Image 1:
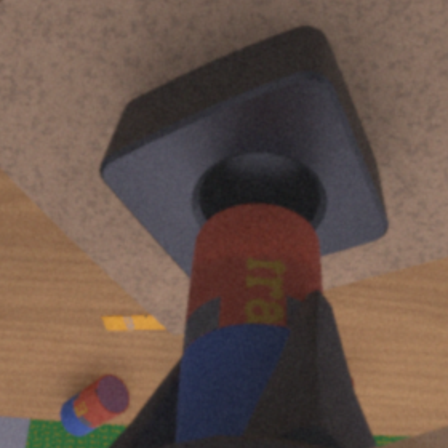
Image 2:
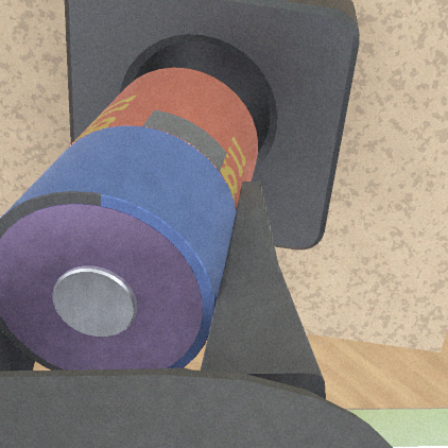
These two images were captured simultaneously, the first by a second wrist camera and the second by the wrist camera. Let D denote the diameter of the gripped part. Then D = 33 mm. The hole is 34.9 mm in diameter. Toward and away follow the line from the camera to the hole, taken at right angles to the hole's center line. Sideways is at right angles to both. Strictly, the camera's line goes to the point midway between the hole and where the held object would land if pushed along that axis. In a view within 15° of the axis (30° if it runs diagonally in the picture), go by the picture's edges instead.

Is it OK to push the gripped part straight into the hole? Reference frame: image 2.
Yes. It's lined up and straight, so push it straight in.

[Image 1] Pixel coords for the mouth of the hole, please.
(259, 206)

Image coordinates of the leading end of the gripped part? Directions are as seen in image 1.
(257, 249)

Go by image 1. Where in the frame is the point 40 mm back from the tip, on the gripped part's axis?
(254, 383)

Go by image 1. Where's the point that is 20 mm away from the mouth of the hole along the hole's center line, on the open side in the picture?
(256, 256)

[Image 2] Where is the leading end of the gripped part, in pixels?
(183, 142)

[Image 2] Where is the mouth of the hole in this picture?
(198, 116)

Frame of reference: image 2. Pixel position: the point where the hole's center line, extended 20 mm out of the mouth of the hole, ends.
(181, 146)

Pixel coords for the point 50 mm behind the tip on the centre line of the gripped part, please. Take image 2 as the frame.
(119, 259)

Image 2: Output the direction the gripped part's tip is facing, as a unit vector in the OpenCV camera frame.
[0.04, -0.51, 0.86]

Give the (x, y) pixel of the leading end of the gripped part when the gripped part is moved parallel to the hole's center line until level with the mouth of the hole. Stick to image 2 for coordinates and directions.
(198, 116)

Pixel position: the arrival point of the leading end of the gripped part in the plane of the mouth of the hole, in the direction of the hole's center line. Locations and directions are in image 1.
(259, 205)

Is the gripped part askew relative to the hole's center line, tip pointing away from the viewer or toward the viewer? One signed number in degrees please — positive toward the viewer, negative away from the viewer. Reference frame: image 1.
0
